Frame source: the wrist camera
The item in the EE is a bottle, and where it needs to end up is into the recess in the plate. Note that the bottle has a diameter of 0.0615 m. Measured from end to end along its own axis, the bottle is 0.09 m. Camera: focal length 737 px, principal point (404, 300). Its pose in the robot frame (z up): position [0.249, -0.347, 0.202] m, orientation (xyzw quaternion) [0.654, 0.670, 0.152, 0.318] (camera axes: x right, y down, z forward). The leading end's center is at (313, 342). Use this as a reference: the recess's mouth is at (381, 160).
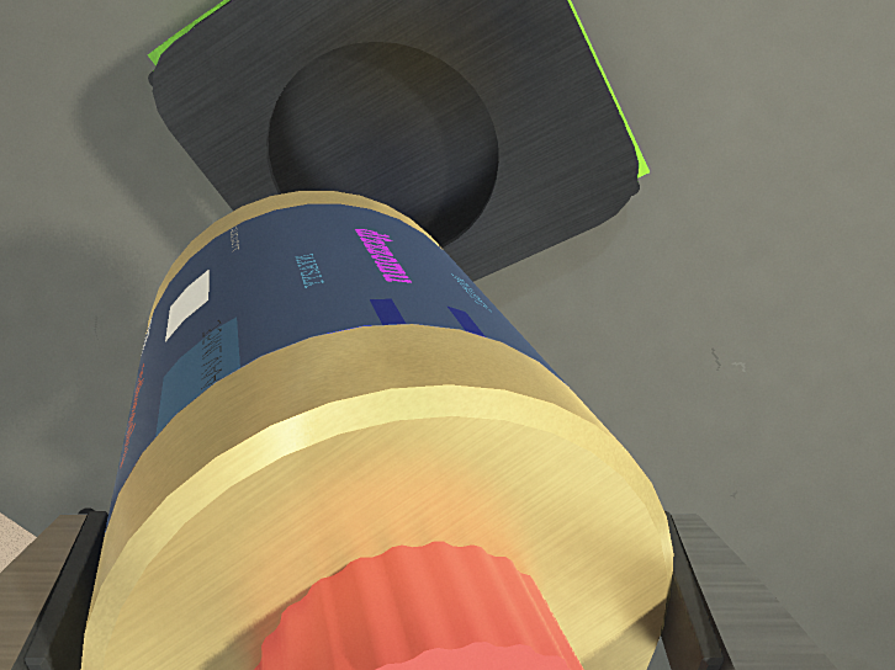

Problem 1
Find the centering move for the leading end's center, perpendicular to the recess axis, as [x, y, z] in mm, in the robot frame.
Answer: [-5.2, 4.8, -1.1]

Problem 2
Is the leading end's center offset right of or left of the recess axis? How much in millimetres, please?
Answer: 2.9 mm left

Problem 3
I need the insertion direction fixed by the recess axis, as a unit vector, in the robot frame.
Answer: [0.08, -0.14, -0.99]

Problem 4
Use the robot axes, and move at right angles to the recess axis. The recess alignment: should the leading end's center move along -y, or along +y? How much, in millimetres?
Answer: 4.8 mm +y

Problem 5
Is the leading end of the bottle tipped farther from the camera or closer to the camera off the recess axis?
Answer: farther

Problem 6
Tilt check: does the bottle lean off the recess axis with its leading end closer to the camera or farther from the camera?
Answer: farther

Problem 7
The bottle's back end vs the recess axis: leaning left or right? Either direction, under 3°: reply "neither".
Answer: right

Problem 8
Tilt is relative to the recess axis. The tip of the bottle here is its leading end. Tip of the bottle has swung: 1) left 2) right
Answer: 1

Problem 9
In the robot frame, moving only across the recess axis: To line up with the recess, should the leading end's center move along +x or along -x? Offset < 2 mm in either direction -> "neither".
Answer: -x

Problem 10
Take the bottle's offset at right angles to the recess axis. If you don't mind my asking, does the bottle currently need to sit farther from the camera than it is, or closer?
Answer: closer

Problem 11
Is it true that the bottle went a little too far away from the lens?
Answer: Yes

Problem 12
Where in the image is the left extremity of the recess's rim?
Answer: (268, 125)

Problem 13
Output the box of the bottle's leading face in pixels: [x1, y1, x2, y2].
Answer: [159, 198, 453, 467]

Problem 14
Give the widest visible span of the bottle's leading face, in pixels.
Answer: 297

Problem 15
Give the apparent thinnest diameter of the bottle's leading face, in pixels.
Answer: 265

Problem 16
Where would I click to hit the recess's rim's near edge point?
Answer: (415, 48)

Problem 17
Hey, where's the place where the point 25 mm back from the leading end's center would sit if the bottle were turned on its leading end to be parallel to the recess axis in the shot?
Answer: (285, 433)
